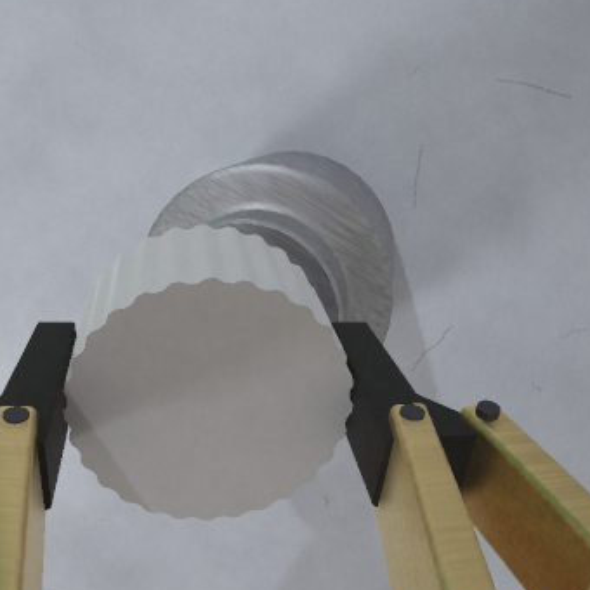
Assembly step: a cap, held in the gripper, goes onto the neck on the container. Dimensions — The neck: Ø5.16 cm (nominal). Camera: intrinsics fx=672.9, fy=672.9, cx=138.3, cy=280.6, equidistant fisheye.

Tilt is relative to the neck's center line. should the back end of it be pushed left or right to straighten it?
left

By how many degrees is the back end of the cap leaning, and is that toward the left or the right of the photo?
20°, toward the right.

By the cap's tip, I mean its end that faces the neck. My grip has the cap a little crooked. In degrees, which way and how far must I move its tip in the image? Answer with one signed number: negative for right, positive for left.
-20°

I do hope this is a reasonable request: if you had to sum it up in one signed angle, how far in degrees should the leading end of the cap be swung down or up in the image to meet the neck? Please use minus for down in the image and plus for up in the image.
-8°

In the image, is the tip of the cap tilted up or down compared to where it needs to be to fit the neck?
up

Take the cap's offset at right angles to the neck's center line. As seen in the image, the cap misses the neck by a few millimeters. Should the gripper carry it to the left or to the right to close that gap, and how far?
To the right, 5 mm

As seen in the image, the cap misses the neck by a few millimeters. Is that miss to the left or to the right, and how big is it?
To the left, 5 mm

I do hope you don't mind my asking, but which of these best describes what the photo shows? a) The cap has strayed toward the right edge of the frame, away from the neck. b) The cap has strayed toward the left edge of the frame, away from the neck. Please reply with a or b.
b
